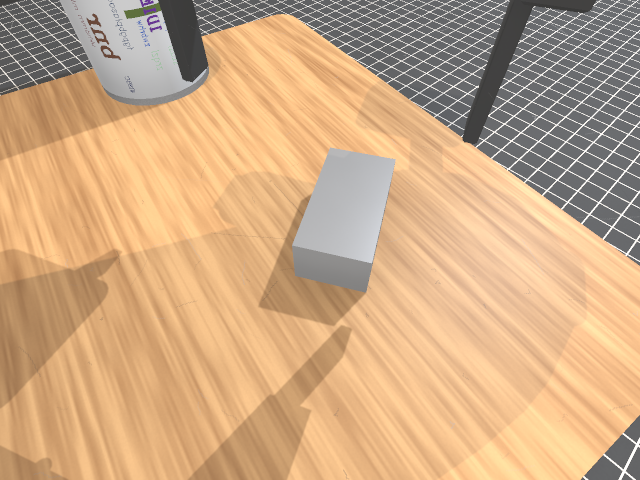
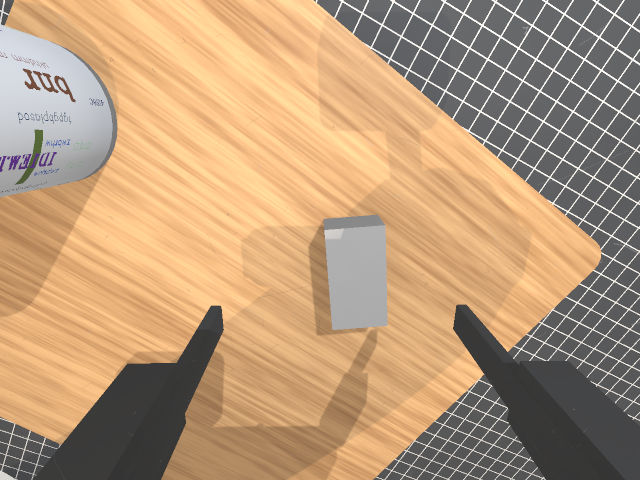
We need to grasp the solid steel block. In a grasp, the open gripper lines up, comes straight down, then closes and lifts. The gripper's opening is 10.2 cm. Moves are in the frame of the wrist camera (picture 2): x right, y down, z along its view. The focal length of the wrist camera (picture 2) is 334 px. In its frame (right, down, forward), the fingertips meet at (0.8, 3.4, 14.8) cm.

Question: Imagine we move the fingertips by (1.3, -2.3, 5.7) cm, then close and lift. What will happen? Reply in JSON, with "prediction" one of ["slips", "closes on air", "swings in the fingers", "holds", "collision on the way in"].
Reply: {"prediction": "holds"}

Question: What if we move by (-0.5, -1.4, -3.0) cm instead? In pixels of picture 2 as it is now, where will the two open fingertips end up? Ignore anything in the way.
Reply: (184, 295) and (472, 294)

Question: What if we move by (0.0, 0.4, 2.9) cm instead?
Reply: (239, 311) and (431, 310)

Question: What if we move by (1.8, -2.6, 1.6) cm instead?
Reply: (268, 257) and (476, 256)

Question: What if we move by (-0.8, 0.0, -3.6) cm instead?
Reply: (168, 341) and (473, 340)
